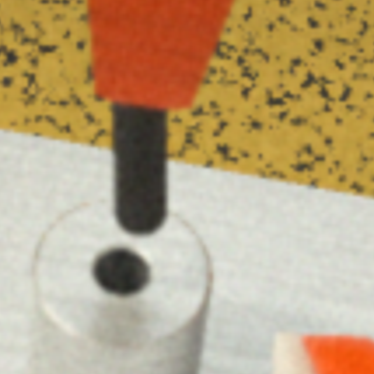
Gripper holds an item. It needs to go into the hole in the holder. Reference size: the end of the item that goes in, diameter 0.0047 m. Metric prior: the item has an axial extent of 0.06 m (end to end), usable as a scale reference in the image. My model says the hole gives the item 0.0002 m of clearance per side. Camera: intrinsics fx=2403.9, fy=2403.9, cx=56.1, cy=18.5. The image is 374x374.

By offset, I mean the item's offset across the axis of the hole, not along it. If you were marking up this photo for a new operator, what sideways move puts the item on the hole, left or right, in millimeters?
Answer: Left, 1.1 mm
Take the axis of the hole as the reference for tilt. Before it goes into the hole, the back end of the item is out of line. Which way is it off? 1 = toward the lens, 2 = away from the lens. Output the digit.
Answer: 1
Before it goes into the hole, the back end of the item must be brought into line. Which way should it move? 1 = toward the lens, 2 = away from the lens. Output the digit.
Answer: 2
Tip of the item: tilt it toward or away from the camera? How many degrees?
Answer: Toward, 3.0°
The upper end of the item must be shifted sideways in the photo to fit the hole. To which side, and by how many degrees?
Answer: Right, 3.3°
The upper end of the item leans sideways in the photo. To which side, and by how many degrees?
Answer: Left, 3.3°
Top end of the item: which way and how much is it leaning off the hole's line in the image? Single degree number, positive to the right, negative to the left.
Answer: -3.3°
